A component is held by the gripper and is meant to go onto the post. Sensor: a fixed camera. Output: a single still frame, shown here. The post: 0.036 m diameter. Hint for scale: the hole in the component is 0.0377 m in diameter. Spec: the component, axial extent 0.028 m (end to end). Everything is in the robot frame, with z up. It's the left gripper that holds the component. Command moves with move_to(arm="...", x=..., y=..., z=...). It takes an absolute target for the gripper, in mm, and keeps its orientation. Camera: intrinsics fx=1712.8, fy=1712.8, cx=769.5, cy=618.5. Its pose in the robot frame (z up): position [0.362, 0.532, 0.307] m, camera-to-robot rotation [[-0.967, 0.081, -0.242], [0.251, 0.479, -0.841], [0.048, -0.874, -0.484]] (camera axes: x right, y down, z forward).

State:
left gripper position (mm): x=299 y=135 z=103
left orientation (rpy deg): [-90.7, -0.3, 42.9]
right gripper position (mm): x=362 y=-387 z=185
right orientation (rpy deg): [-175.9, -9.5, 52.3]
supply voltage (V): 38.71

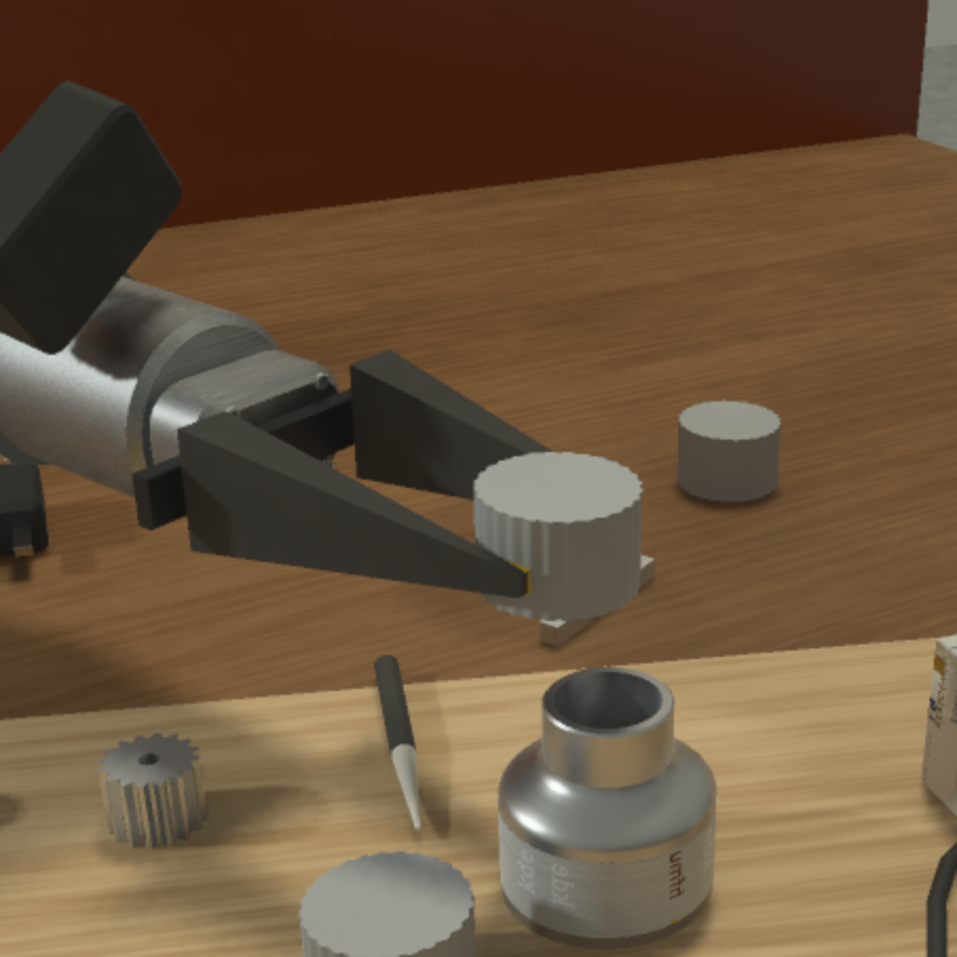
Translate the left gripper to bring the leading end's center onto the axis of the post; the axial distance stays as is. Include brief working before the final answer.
Now at x=299 y=135 z=103
Move by x=-11 y=13 z=0
x: 299 - 11 = 288
y: 135 + 13 = 148
z: 103 + 0 = 103
So: move_to(arm="left", x=288, y=148, z=103)
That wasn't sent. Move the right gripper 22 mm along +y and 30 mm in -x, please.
move_to(arm="right", x=332, y=-365, z=185)
